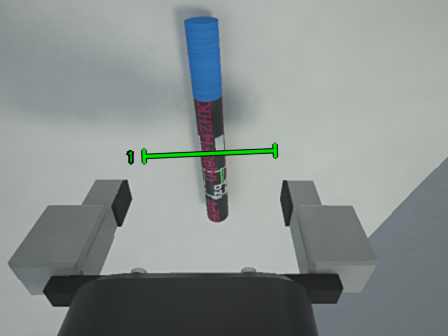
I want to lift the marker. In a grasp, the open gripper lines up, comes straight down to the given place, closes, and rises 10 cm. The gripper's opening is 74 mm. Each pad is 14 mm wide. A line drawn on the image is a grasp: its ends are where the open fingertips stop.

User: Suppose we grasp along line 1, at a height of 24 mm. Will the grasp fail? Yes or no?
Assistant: Yes
